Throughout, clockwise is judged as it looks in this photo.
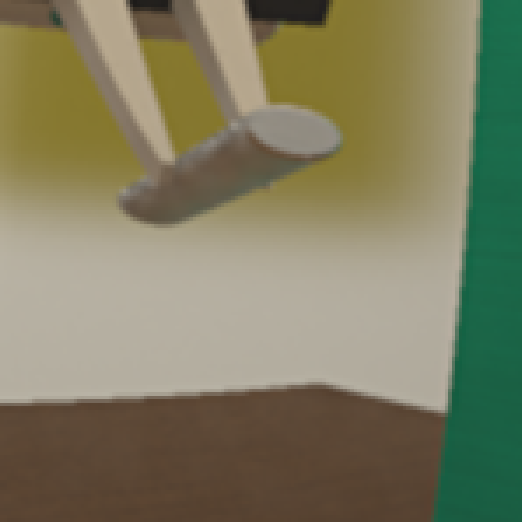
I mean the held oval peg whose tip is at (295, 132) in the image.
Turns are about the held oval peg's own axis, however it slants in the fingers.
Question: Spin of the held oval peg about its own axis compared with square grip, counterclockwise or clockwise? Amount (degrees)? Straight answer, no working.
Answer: Clockwise, 7°
